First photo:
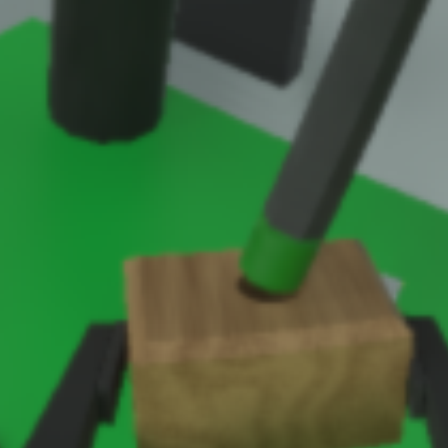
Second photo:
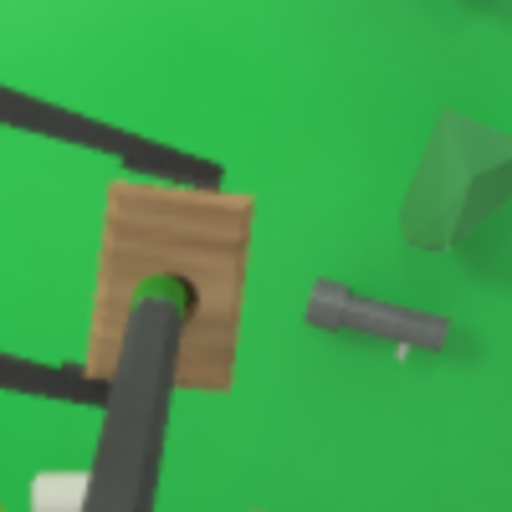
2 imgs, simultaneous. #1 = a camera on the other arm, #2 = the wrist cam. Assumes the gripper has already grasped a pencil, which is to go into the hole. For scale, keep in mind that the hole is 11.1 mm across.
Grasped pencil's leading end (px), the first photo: [268, 277]
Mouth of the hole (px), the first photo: [271, 284]
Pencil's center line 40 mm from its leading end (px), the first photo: [369, 50]
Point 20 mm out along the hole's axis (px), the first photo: [272, 174]
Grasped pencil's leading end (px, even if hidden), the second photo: [159, 295]
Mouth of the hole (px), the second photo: [172, 300]
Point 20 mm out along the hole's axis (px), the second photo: [172, 312]
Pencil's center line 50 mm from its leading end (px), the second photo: [133, 431]
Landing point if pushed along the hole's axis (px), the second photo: [160, 294]
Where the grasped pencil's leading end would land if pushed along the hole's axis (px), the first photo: [267, 293]

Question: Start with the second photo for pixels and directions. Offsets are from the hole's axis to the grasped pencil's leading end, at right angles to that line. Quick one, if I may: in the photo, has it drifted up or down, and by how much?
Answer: Up, 1.3 mm

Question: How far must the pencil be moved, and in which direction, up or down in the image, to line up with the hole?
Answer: 1.3 mm down

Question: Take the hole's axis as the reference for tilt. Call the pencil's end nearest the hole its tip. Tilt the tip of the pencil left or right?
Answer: Left

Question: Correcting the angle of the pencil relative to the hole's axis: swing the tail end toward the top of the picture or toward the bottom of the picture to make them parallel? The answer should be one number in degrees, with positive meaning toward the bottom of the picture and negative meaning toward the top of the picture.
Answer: -21

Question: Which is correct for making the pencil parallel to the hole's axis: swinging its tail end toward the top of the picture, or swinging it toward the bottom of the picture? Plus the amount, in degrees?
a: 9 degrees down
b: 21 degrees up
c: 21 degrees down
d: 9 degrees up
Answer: b
